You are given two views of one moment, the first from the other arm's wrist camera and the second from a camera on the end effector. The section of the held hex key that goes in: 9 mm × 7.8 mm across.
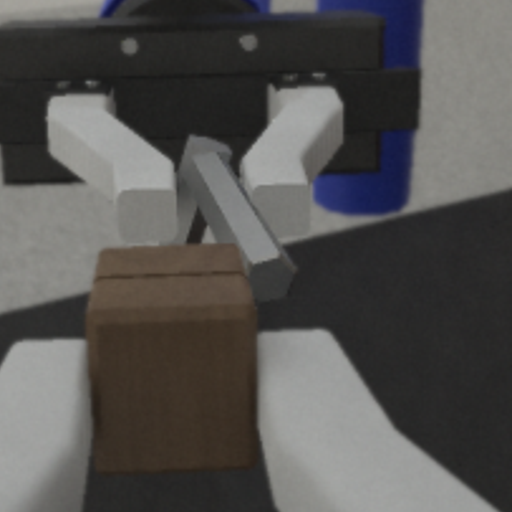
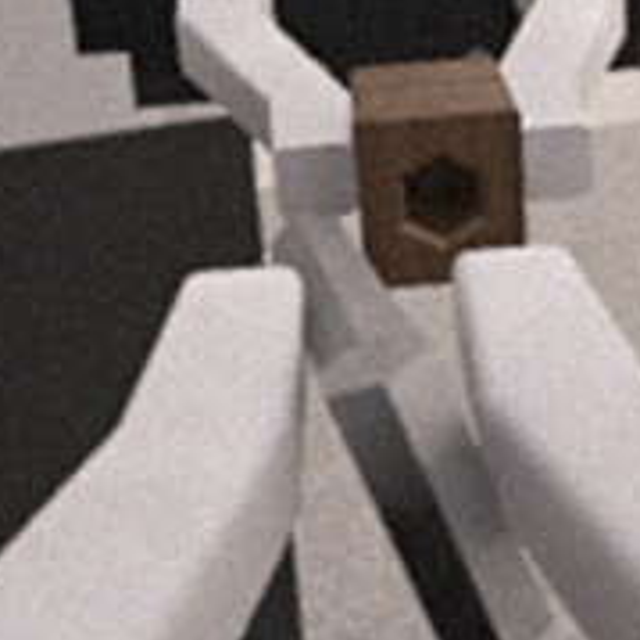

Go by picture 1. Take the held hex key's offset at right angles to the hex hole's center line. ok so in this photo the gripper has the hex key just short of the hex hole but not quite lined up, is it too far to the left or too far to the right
too far to the right
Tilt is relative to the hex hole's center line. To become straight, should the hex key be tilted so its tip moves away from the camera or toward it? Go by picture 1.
It should be tilted so its tip moves toward the camera.
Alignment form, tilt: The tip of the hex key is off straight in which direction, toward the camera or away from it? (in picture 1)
The tip is off straight by 9.1° away from the camera.
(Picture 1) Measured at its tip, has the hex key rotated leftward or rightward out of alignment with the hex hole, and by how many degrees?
Rightward, 7.3°
